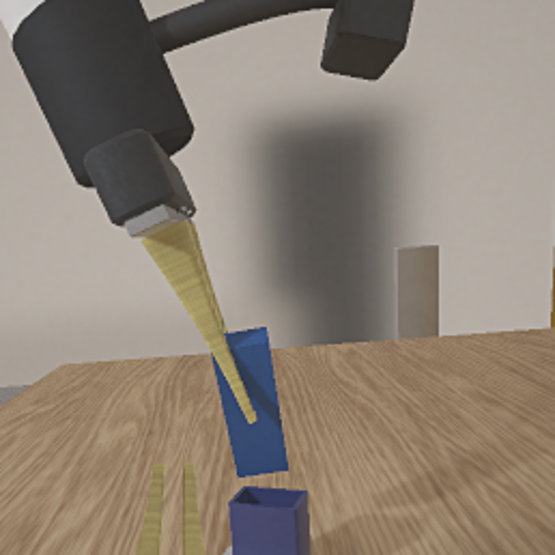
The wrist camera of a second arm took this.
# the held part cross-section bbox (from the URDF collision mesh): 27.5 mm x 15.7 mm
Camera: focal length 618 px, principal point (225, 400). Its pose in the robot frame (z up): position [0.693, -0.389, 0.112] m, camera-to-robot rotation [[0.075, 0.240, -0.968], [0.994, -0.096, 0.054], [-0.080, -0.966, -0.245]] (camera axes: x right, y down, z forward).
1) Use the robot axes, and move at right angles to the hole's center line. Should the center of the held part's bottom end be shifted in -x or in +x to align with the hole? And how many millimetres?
Unclear from this view: somewhere between 12.0 mm +x and 24.0 mm +x. I'd look again from closer, or from another side.
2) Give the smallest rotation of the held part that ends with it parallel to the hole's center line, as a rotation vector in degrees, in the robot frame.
[-7, -18, 0]
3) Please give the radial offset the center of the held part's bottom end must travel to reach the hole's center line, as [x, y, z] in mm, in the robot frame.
[20.1, -0.2, 0.0]
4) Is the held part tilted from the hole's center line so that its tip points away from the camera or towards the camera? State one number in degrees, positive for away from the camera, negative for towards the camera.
19
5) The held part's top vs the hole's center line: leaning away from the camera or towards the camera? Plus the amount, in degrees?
19° towards
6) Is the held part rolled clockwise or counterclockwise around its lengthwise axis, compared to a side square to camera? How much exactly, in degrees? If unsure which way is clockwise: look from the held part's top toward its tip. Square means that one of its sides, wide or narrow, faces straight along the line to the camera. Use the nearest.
2° clockwise
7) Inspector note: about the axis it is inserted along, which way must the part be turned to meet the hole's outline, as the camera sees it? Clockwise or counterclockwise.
clockwise
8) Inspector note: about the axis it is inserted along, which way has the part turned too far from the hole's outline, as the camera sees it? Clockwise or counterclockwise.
counterclockwise
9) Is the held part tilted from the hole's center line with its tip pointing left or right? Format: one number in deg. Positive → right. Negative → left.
5
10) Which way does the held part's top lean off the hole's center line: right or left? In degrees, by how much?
5° left
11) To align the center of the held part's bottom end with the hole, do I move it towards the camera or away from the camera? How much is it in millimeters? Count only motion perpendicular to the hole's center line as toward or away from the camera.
Unclear from this view: somewhere between 26.0 mm towards and 14.0 mm towards. A closer look or another angle would help.
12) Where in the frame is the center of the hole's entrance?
(268, 497)
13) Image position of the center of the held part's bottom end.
(262, 465)
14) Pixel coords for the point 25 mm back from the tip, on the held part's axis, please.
(255, 428)
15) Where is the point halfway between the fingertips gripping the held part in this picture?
(252, 413)
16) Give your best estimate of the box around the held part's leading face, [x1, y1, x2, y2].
[236, 452, 289, 478]
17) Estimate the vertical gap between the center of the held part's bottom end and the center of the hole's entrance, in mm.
10.1
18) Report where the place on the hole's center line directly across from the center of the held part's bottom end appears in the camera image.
(267, 478)
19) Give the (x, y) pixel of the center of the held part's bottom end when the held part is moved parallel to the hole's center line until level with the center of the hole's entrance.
(263, 482)
